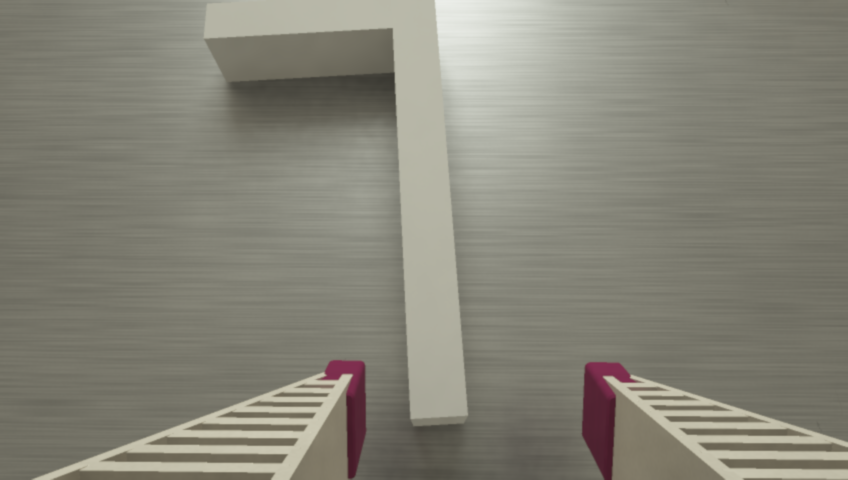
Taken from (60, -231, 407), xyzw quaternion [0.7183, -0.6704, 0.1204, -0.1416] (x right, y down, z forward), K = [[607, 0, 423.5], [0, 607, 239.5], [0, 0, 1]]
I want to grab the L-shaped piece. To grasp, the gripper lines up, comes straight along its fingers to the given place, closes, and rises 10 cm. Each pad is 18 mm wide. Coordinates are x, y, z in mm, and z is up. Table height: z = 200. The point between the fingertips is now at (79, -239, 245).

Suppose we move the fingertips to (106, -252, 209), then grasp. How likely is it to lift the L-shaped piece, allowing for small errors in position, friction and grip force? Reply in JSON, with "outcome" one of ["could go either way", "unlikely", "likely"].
{"outcome": "unlikely"}
